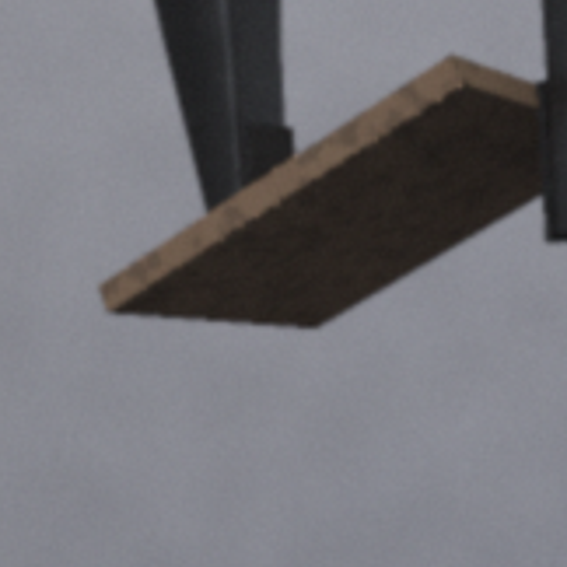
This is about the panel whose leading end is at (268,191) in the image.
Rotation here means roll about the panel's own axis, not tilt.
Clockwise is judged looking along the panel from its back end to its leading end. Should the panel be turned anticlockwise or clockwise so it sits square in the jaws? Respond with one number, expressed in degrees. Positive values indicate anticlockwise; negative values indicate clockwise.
24
